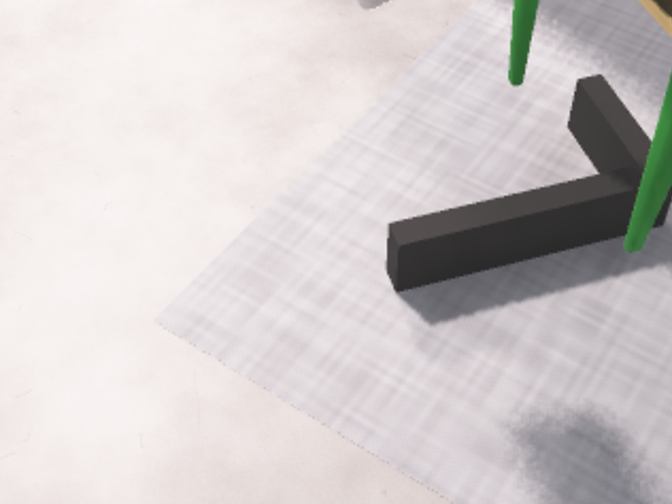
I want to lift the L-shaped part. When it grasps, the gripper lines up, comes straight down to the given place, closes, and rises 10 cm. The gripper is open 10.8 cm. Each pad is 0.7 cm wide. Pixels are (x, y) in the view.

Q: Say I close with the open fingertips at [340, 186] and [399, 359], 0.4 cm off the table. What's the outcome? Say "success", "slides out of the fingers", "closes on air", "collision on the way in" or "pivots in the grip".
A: closes on air
